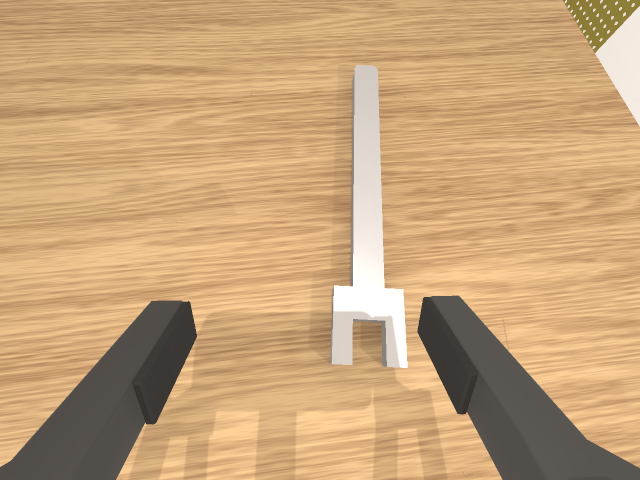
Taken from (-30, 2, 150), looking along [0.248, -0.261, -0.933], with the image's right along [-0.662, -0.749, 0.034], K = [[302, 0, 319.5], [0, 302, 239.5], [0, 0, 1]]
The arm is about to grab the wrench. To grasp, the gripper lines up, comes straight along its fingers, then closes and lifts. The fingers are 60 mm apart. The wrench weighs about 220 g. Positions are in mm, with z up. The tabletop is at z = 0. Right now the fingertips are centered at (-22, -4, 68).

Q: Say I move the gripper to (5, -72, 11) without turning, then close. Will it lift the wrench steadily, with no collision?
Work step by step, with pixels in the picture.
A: Open fingertips: (315, 203) and (429, 202)
Their height above the table: 11 mm
Way in: clear.
The fingers overlap it by 2 mm from their tips.
Width at the pads: 14 mm
Once gripped, the pads press on it about 5° from head-on.
Weight: about 220 g
Center of mass: (366, 203)
The pads can hold that.
Answer: Yes

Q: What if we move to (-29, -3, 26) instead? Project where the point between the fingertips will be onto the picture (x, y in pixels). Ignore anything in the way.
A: (316, 344)

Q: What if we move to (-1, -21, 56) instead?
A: (305, 239)

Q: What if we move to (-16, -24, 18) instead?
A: (333, 291)

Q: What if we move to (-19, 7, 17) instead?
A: (283, 343)
